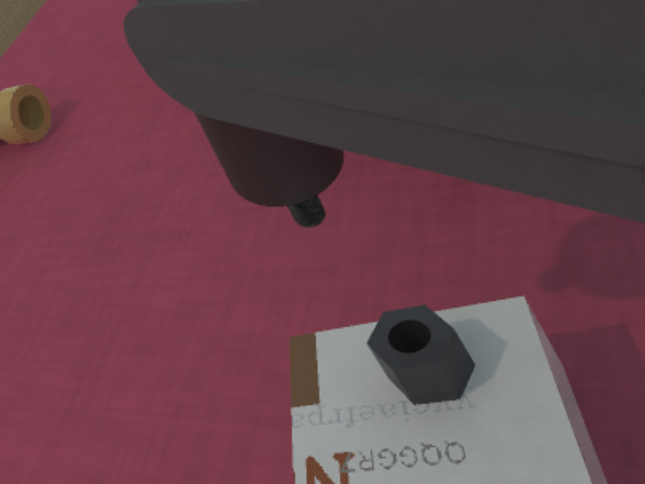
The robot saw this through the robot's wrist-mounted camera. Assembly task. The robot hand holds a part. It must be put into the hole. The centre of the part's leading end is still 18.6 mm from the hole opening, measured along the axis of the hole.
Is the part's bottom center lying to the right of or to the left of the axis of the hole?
left

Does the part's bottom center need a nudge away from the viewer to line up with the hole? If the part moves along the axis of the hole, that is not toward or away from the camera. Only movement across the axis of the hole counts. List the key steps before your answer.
Bottom at (309, 216), hole at (409, 336)
Gap along the axis ≈ 18.6 mm
Pushed straight in, it lands at (353, 285)
Its miss has a component of 69.2 px away from the viewer
Scale that way ≈ 4.29 px/mm
Offset = 69.2 / 4.29 = 16.1 mm
Final answer: no

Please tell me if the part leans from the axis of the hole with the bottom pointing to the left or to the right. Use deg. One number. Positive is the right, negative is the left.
-4

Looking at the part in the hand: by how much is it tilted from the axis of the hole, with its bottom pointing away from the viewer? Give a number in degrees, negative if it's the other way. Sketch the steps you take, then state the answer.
If it were straight, the part would be seen about 53° from end-on
It's seen about 42° from end-on
Its top leans 53 - 42 = 11° toward the viewer, so its bottom points away from the viewer
Final answer: 11
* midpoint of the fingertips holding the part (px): (190, 12)
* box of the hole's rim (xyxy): [387, 320, 430, 353]
